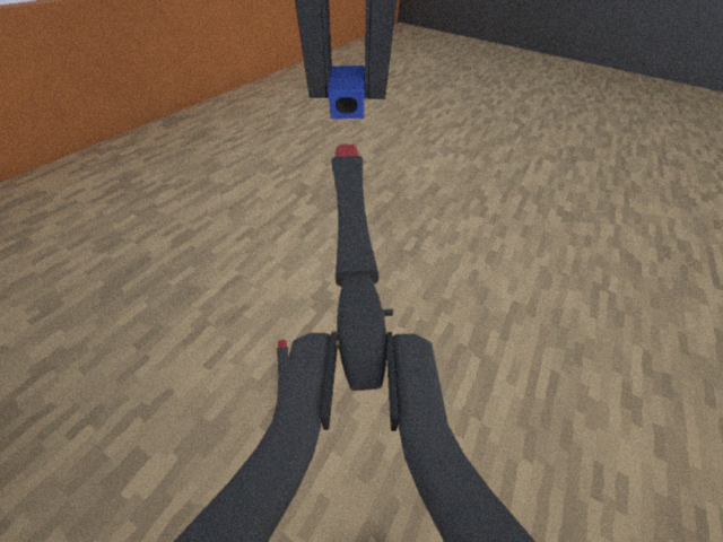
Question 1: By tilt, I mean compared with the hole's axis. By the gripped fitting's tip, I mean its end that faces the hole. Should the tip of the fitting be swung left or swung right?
It should be swung right.
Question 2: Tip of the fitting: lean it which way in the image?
Right
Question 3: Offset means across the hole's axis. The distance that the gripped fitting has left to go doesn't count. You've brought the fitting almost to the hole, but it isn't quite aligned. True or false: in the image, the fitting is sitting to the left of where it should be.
False
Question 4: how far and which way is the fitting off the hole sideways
1.3 mm right
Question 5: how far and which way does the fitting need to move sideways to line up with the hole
1.3 mm left
